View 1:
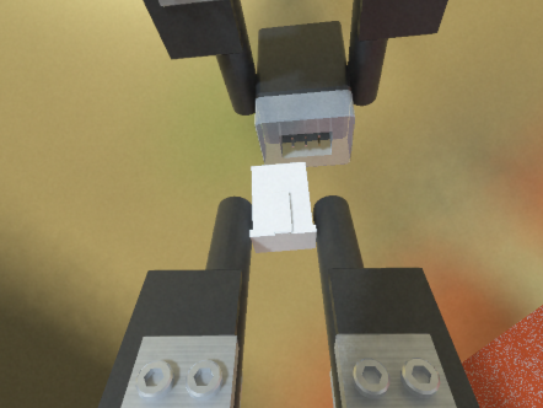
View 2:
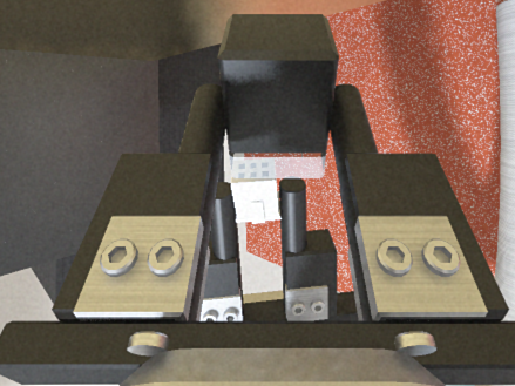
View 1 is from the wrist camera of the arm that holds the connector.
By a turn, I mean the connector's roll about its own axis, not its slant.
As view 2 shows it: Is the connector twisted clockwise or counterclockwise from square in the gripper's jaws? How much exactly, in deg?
3° clockwise

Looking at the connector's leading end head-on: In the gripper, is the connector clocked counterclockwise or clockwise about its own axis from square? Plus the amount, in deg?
3° clockwise

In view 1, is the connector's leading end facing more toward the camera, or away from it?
Away
